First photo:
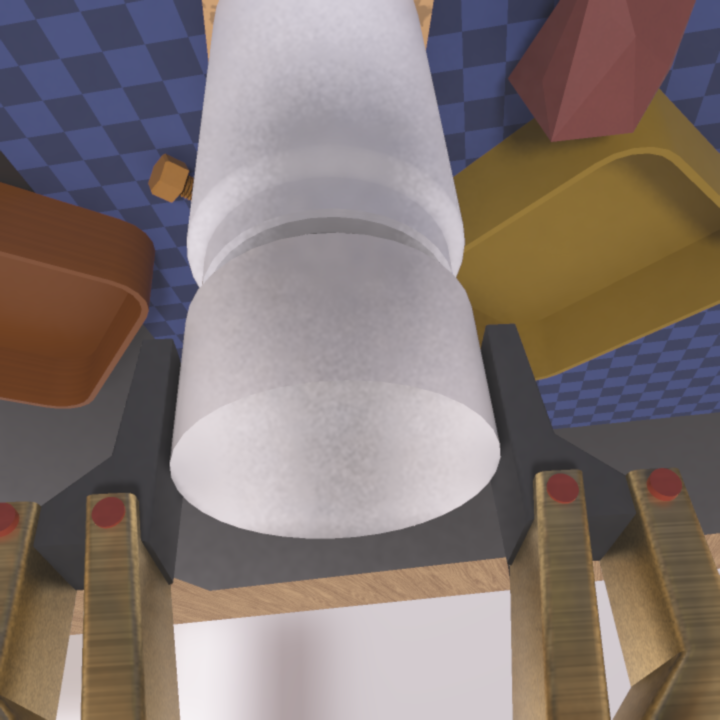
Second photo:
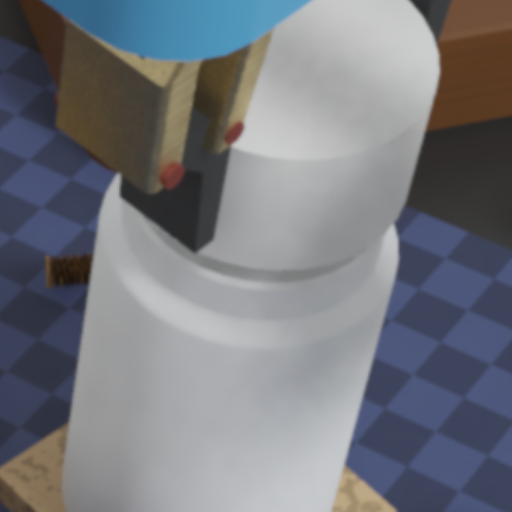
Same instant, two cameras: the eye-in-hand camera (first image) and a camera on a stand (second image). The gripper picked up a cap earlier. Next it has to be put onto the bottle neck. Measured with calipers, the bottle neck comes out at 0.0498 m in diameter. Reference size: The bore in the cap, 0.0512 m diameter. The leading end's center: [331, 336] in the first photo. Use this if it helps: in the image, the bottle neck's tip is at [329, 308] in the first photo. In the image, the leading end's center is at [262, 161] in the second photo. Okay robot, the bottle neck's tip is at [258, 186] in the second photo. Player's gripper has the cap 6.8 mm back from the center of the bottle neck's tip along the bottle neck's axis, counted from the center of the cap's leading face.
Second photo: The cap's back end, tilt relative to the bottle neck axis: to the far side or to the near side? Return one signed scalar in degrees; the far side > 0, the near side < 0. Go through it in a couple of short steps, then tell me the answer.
Leading end at [262, 161]
20 mm back along its center line: [278, 85]
If it were straight, that would be at [278, 85]
The difference has a component of 0.1 px to the near side
At about 3.87 px/mm, that's 0.1 / 3.87 = 0.0 mm
Its back end leans asin(0.0 / 20) = 0° that way
So: 0

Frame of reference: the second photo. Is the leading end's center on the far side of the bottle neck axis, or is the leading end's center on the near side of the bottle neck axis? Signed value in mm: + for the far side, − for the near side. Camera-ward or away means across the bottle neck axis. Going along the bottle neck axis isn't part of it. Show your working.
The second photo: leading end at [262, 161], bottle neck at [258, 186]
The first photo: leading end at [331, 336], bottle neck at [329, 308]
Let g be the gap along the axis, d the offset away from the second photo's camera, and s the offset to the right in the second photo
s ≈ -0.2 mm
In the second photo it looks 4.8 mm out along the axis: 0.69 g + 0.72 d = 4.8
In the first photo it looks 0.0 mm across the axis (right is positive): -0.84 d - 0.54 s = 0.0
Solving: g = 6.8 mm, d = 0.1 mm
So: 0.1

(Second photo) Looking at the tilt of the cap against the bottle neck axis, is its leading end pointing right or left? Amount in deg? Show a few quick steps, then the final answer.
Leading end at [262, 161]
20 mm back along its center line: [278, 85]
If it were straight, that would be at [278, 85]
The difference has a component of 0.1 px right
At about 5.59 px/mm, that's 0.1 / 5.59 = 0.0 mm
Its back end leans asin(0.0 / 20) = 0° that way
So: 0 deg

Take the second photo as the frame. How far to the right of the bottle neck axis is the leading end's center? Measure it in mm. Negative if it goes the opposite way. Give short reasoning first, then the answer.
Leading end at [262, 161], bottle neck at [258, 186]
Gap along the axis ≈ 6.8 mm
Pushed straight on, it lands at [257, 185]
Its miss has a component of 1.3 px left
Scale that way ≈ 5.37 px/mm
Offset = 1.3 / 5.37 = 0.2 mm
So: -0.2
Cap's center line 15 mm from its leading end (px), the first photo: [334, 402]
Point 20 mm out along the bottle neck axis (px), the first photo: [333, 392]
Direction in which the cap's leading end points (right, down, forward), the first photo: [-0.06, -0.80, 0.60]
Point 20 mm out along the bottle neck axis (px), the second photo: [274, 112]
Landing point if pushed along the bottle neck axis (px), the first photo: [329, 309]
